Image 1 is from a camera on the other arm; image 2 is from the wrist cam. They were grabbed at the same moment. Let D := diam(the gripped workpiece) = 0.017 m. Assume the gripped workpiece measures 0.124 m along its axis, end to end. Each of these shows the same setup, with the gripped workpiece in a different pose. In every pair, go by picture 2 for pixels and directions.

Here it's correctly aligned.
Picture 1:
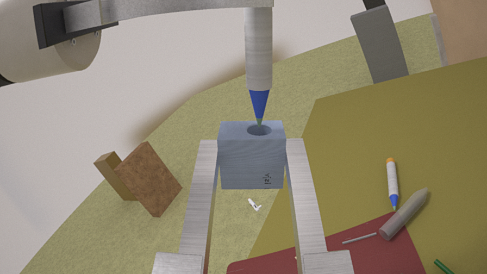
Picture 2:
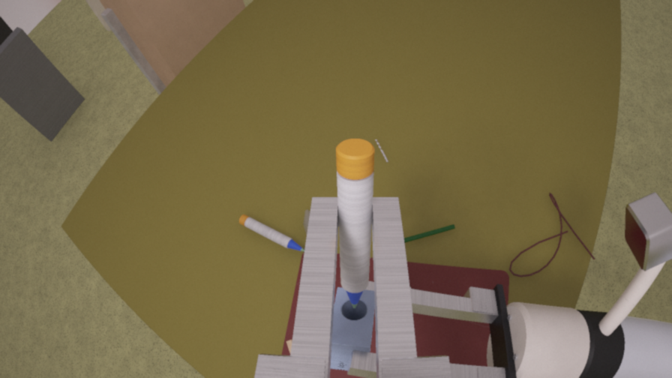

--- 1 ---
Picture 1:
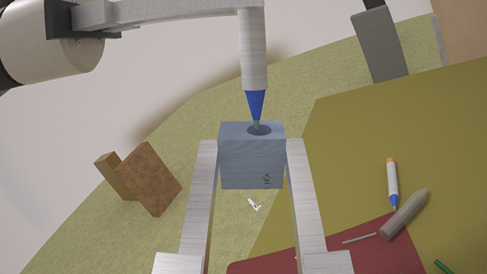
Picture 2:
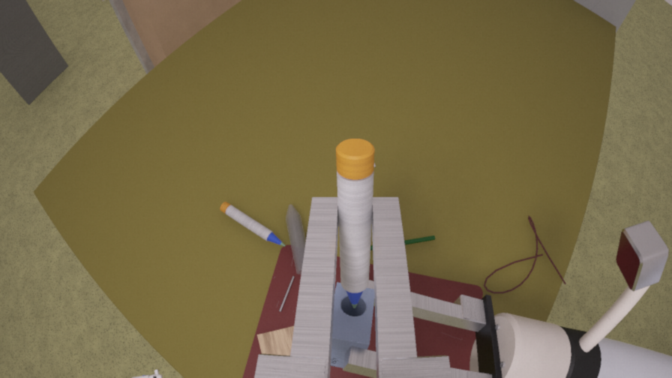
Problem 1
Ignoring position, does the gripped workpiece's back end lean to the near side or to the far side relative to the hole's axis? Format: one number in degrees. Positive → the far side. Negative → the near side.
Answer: -3
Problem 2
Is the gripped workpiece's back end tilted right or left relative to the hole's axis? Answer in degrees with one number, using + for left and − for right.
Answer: 8
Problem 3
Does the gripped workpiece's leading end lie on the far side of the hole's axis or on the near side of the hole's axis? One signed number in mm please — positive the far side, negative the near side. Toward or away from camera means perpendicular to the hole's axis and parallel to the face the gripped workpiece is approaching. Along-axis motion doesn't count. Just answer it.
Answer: -1.7
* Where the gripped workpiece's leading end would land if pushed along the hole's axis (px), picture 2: (354, 307)
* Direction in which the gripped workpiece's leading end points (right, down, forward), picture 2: [0.04, 0.79, 0.61]

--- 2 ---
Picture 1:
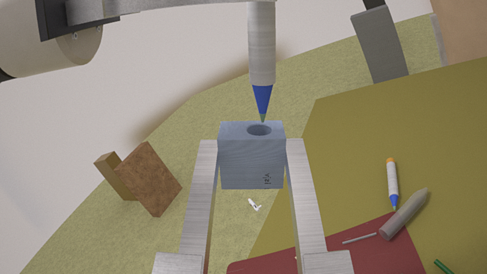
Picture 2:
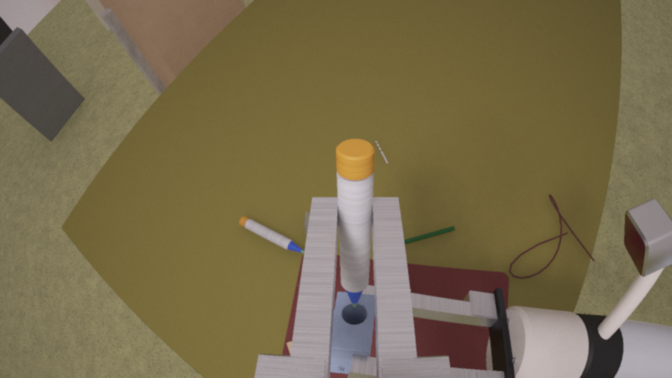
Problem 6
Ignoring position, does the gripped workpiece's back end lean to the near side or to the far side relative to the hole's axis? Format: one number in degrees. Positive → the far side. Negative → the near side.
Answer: 0
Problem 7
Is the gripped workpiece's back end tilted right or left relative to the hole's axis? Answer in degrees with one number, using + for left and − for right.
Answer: 0
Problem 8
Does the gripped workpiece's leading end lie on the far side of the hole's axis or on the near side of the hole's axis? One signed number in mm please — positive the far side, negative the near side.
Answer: 2.3
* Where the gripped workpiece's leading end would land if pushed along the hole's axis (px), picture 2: (354, 310)
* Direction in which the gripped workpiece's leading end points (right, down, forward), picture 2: [0.04, 0.79, 0.61]
